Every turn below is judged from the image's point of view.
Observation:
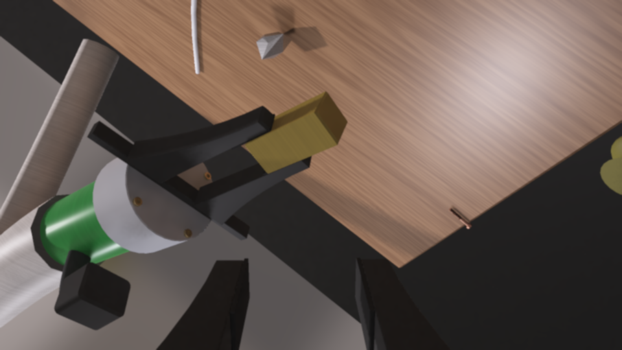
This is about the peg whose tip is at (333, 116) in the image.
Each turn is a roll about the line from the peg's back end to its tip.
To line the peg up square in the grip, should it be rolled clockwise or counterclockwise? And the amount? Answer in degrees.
Counterclockwise, 15°
